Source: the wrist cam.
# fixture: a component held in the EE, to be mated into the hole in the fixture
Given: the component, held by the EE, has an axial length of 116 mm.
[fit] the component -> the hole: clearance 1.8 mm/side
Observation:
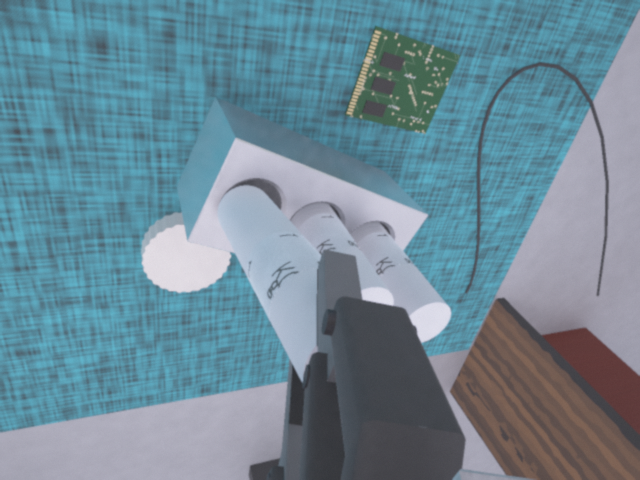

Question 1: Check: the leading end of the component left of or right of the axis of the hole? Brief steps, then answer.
Tip at [244, 211], hole at [253, 209]
Gap along the axis ≈ 2.4 mm
Pushed straight in, it lands at [243, 208]
Its miss has a component of 8.8 px left
Scale that way ≈ 2.08 px/mm
Offset = 8.8 / 2.08 = 4.2 mm
So: left

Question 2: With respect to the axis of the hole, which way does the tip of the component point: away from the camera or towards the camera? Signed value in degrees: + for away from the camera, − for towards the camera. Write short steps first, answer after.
If it were straight, the component would be seen about 33° from end-on
It's seen about 24° from end-on
Its back end leans 33 - 24 = 9° towards the camera, so its tip points away from the camera
So: 9

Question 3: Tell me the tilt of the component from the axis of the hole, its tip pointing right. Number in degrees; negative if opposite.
-5

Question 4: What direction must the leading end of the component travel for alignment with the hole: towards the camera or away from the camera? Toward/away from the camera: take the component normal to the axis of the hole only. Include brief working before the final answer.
Tip at [244, 211], hole at [253, 209]
Gap along the axis ≈ 2.4 mm
Pushed straight in, it lands at [243, 208]
Its miss has a component of 4.1 px towards the camera
Scale that way ≈ 1.75 px/mm
Offset = 4.1 / 1.75 = 2.3 mm
So: away

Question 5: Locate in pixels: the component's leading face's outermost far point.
[253, 231]

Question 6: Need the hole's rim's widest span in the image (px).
61 px

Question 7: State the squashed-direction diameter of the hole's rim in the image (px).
51 px

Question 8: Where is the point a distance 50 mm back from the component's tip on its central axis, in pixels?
[275, 255]

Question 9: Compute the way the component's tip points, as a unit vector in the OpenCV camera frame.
[-0.38, -0.39, 0.84]

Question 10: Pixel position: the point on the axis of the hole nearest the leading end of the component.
[254, 211]
